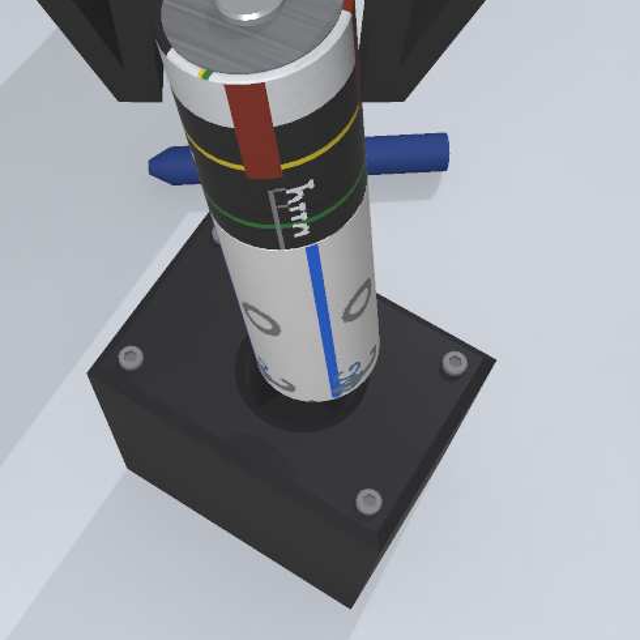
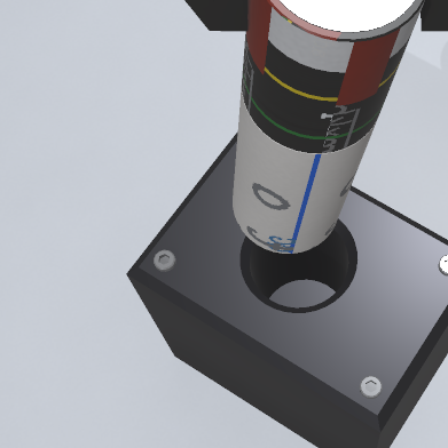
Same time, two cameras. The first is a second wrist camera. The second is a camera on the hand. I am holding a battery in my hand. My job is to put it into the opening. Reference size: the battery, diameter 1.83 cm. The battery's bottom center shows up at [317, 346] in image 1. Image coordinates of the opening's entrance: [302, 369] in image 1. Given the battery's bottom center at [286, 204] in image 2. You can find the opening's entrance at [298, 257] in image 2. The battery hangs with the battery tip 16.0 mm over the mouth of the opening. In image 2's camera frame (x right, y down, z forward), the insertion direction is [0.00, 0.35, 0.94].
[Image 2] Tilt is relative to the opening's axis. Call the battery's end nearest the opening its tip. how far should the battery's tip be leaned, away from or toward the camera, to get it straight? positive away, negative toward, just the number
-5°

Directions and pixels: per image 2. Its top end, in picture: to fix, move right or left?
left

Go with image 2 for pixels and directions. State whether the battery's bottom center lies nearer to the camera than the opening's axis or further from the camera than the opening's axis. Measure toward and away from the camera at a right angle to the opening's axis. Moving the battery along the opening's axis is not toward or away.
further
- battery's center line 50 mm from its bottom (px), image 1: [273, 116]
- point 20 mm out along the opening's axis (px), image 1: [307, 315]
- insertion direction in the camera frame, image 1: [0.00, 0.35, 0.94]
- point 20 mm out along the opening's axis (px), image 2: [294, 210]
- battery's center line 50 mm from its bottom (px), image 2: [323, 42]
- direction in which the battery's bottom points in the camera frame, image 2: [-0.14, 0.28, 0.95]
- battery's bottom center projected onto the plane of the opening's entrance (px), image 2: [290, 242]
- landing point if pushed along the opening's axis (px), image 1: [312, 387]
